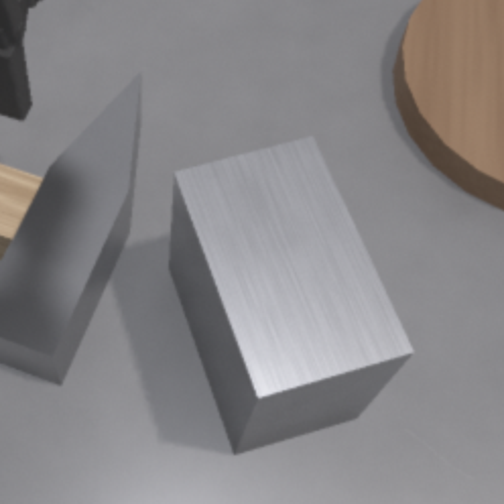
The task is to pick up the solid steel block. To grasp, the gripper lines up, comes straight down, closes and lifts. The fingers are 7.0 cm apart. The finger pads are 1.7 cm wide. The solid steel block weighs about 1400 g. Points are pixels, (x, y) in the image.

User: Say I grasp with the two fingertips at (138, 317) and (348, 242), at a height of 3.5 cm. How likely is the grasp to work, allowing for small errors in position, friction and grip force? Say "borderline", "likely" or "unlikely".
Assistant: likely
